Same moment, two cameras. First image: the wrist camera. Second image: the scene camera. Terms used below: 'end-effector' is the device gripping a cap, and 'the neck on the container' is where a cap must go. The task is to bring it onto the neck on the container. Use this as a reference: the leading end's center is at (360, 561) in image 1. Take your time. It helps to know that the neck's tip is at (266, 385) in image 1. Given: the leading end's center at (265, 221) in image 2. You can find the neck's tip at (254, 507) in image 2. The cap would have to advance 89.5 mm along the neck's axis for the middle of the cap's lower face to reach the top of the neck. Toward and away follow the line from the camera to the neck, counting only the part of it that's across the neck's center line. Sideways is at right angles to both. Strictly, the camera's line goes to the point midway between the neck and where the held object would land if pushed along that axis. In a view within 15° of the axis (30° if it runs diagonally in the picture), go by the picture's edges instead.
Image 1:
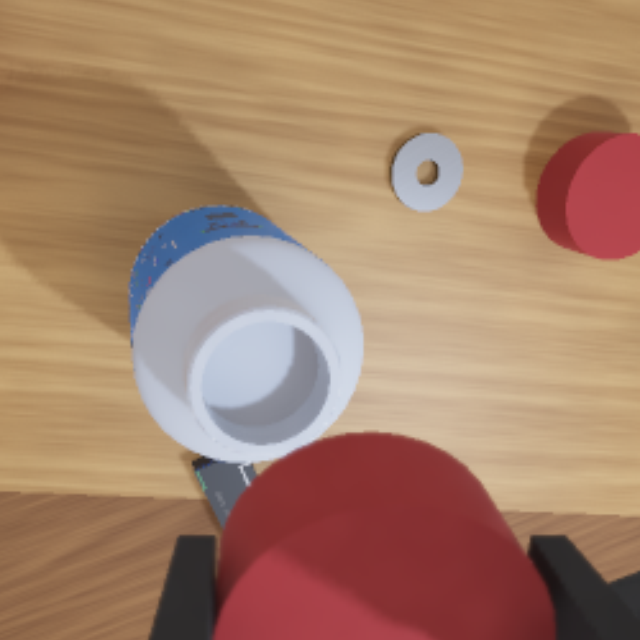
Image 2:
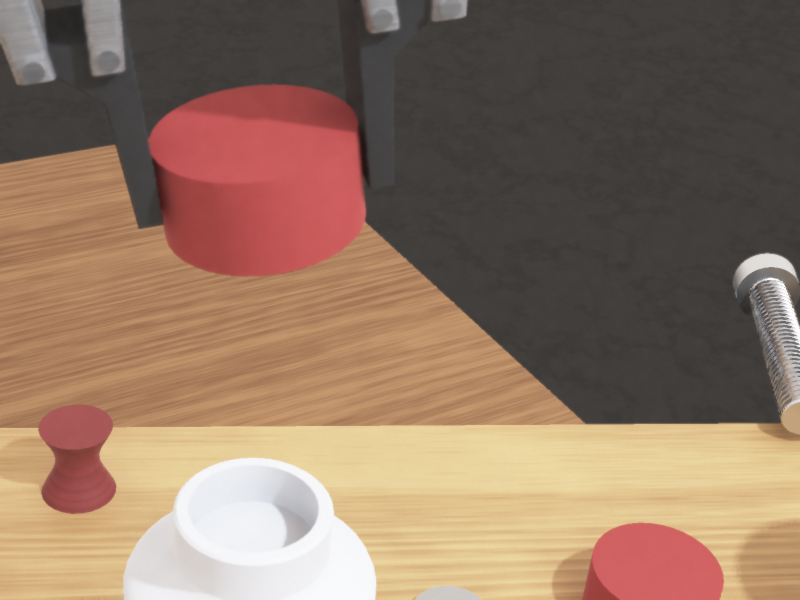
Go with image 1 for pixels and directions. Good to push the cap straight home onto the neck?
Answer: No. Tilt the cap's back end 8 degrees right and 4 degrees to the far side, pivoting on its leading end. Then push it straight on.
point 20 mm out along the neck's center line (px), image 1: (280, 411)
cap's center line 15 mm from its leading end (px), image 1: (374, 616)
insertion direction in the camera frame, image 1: [-0.19, -0.39, 0.90]
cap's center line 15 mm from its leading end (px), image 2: (258, 166)
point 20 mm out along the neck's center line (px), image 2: (256, 449)
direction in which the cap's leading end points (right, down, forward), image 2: [0.06, 0.82, 0.57]
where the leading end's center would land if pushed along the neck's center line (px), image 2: (254, 507)
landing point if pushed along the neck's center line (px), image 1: (266, 385)
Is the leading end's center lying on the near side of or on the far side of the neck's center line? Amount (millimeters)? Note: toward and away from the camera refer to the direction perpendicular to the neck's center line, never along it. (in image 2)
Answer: 0.0 mm
